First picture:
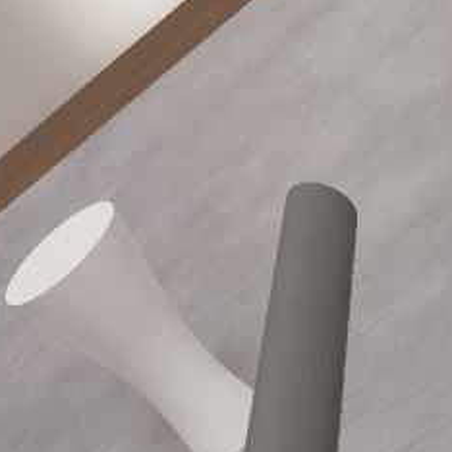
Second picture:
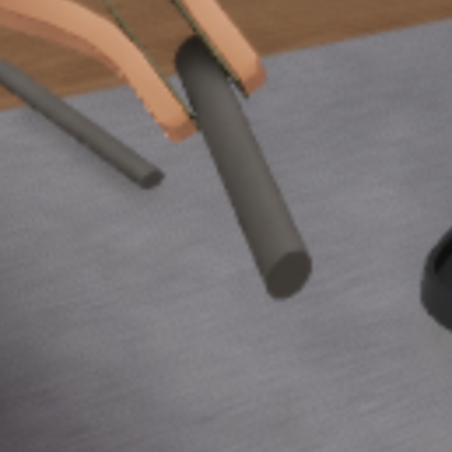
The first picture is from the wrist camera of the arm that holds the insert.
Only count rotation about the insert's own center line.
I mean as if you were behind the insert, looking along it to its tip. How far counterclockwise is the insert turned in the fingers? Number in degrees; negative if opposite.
-31
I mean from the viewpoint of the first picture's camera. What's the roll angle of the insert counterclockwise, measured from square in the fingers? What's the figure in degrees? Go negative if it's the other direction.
-31
